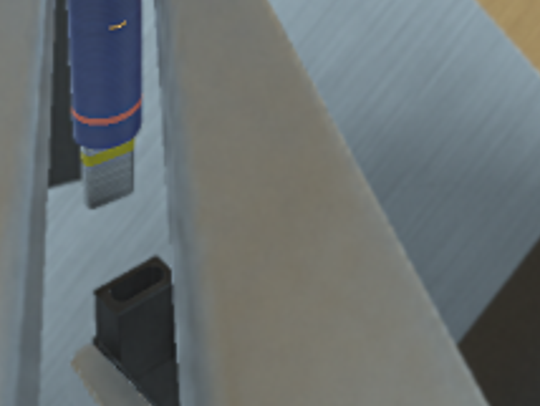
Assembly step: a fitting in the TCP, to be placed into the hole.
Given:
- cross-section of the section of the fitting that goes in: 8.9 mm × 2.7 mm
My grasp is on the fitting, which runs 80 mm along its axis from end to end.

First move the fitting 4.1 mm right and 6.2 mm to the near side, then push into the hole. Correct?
Not yet. Swing the fitting's tail end 6 deg to the far side, pivoting on its tip. Roll it 9 deg counterclockwise, as seen from its tail end. Then make that move, and push it straight in.
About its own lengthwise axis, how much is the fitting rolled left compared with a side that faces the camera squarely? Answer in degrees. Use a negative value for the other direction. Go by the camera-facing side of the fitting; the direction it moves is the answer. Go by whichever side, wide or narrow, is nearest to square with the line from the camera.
-26
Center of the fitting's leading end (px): (109, 196)
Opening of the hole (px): (137, 283)
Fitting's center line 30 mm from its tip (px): (106, 59)
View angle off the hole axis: 42 deg
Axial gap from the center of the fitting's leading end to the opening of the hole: 13.1 mm
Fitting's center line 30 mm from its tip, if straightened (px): (103, 46)
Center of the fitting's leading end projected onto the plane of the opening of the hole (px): (111, 254)
